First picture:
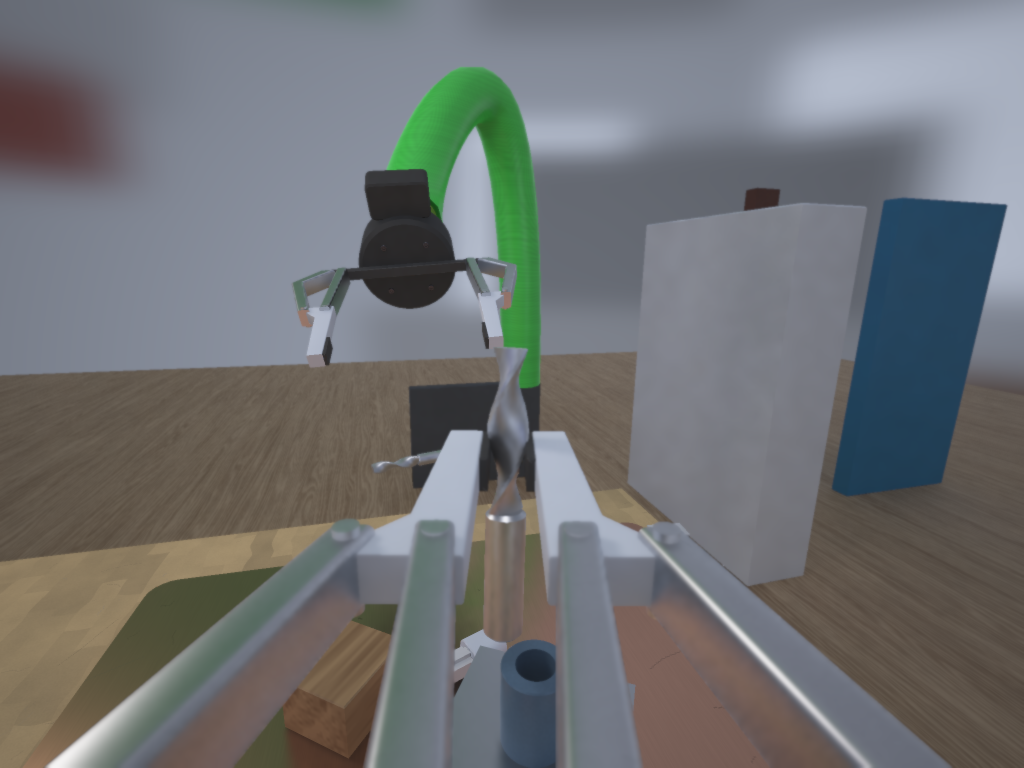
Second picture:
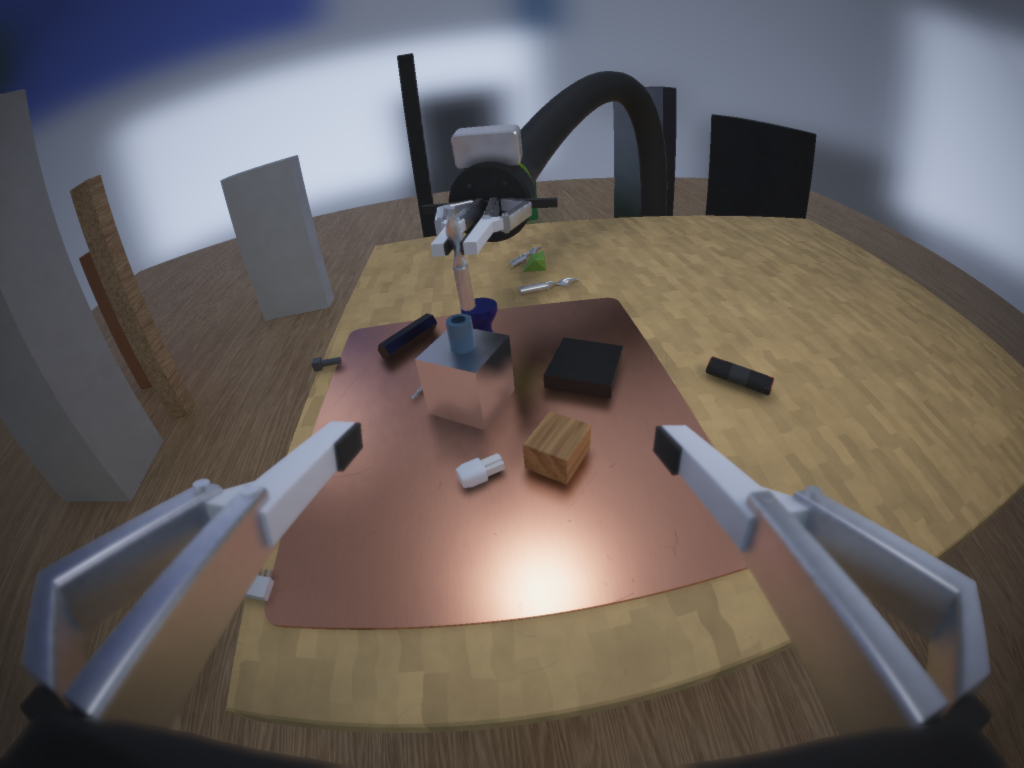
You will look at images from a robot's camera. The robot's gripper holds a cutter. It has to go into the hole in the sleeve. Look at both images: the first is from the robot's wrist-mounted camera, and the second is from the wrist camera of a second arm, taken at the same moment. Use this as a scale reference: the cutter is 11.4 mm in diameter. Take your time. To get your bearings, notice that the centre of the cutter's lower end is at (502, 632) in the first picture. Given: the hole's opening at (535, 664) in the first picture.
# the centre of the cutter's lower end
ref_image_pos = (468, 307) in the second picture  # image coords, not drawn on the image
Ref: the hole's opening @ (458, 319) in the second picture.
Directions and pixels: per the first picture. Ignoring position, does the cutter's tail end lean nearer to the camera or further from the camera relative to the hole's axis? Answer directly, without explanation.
Further
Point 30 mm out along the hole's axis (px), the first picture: (538, 575)
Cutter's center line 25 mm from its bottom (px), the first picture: (505, 551)
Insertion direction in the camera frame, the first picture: [-0.01, 0.97, 0.24]
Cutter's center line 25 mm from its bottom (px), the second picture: (462, 279)
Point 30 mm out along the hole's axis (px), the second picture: (452, 285)
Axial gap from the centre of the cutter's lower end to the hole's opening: 10.8 mm
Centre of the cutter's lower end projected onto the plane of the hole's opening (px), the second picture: (470, 319)
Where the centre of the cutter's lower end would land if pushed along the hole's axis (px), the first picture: (502, 663)
